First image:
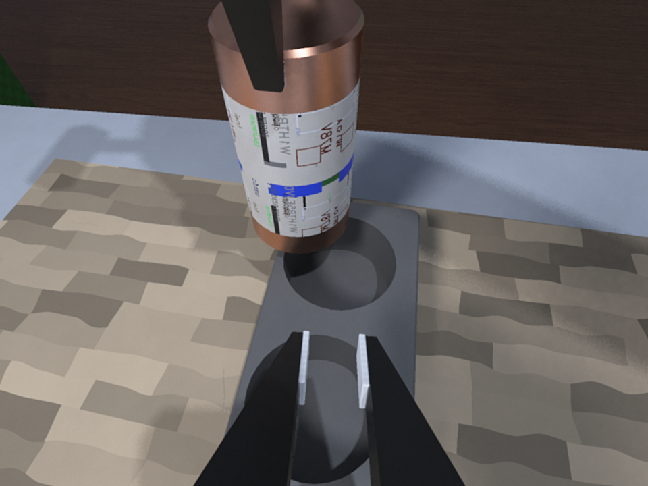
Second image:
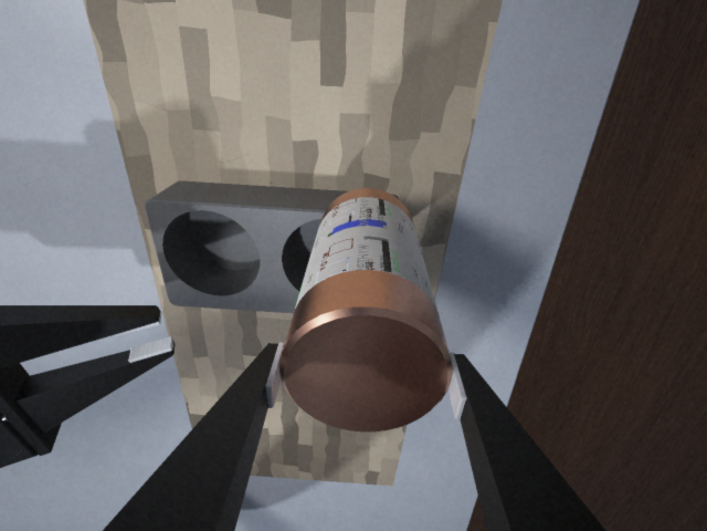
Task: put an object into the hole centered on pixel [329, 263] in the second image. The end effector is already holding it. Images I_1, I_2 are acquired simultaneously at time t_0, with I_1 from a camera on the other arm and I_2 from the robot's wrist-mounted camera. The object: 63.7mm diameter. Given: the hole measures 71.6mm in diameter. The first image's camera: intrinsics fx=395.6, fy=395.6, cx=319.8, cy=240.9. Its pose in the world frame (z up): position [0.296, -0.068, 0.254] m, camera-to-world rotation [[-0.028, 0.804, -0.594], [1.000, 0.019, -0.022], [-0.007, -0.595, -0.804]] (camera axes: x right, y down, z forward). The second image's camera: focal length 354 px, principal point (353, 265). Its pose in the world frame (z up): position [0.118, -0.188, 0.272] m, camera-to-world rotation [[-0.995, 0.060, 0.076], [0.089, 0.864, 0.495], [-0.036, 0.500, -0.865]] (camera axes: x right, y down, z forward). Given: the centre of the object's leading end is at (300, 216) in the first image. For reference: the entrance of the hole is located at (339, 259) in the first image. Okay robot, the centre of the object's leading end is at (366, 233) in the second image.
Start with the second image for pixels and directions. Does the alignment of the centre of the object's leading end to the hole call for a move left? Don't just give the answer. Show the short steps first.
Leading end at (366, 233), hole at (329, 263)
Gap along the axis ≈ 7.5 mm
Pushed straight in, it lands at (366, 228)
Its miss has a component of 32.5 px right
Scale that way ≈ 1.39 px/mm
Offset = 32.5 / 1.39 = 23.4 mm
Final answer: yes
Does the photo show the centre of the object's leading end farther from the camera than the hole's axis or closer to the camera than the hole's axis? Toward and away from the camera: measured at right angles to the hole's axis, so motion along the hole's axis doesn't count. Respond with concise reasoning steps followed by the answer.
The second image: leading end at (366, 233), hole at (329, 263)
The first image: leading end at (300, 216), hole at (339, 259)
Let g be the gap along the axis, d the offset away from the second image's camera, and s the offset to the right in the second image
s ≈ 23.4 mm
In the second image it looks -24.8 mm out along the axis: 0.5 g + 0.86 d - 0.08 s = -24.8
In the first image it looks 27.1 mm out along the axis: 0.56 g - 0.12 d + 0.82 s = 27.1
Solving: g = 7.5 mm, d = -31.0 mm
Final answer: closer
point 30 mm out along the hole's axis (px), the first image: (341, 230)
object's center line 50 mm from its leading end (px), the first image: (296, 158)
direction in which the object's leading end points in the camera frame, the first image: [0.01, 0.59, 0.80]
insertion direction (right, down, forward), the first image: [0.01, 0.59, 0.80]
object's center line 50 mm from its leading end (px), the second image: (366, 270)
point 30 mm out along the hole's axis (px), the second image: (325, 285)
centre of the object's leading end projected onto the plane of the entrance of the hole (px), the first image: (301, 223)
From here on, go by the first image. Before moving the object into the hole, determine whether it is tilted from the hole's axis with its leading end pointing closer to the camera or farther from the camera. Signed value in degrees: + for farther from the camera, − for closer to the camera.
0
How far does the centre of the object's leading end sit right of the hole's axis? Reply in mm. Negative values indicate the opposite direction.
-24.9
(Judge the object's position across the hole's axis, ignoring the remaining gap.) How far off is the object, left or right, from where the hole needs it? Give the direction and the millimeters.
24.9 mm left
